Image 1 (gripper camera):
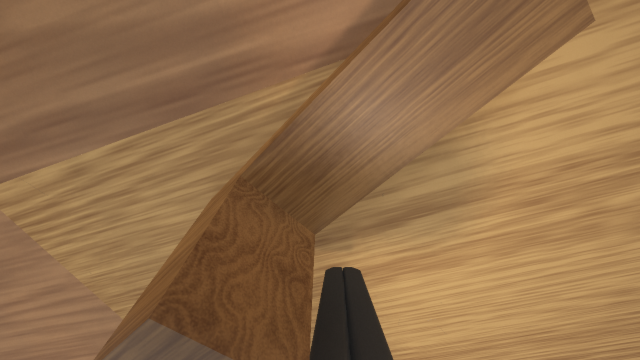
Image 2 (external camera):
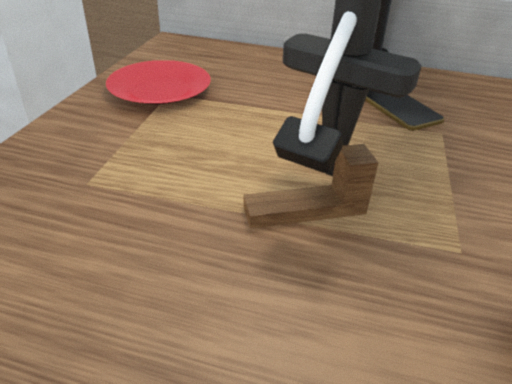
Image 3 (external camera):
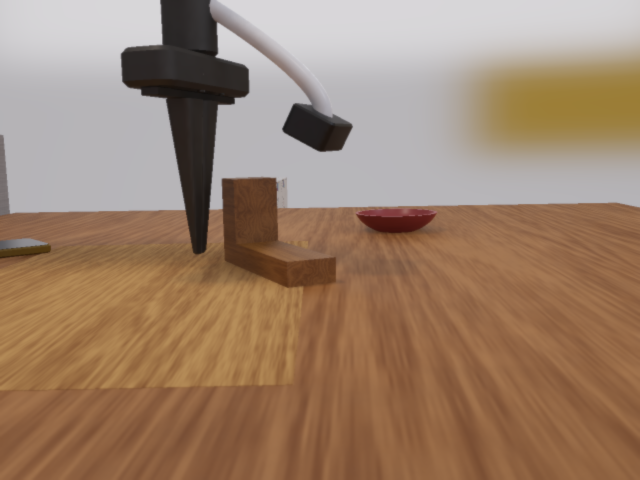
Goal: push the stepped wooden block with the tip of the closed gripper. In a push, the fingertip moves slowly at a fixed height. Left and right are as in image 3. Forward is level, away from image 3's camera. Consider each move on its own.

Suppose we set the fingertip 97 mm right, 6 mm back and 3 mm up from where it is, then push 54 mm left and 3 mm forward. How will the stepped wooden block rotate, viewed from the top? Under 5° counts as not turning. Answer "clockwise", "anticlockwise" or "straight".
clockwise

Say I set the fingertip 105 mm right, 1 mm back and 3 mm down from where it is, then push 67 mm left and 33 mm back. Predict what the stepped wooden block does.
It slides, and turns clockwise by about 45° (seen from above).

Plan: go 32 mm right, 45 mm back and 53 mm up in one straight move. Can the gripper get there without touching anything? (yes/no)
yes

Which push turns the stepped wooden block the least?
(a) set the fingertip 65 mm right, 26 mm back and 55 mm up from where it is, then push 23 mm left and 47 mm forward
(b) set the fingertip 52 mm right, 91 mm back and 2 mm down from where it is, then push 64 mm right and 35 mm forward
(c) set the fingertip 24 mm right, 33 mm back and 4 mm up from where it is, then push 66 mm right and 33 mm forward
(a)

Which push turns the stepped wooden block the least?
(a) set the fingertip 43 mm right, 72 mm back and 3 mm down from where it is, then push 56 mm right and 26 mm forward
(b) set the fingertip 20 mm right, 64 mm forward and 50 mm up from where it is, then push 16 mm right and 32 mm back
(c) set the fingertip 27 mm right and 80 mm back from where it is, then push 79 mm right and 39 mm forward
(b)

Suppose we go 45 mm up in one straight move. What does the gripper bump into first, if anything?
Nothing
